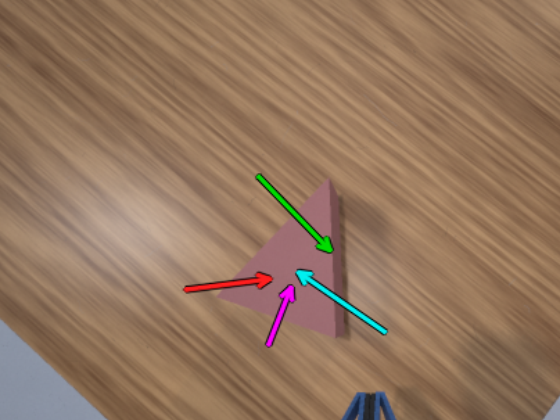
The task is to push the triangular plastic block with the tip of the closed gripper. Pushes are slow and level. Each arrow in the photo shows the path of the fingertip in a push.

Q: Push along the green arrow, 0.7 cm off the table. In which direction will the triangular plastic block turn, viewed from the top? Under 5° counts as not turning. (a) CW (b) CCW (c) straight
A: a
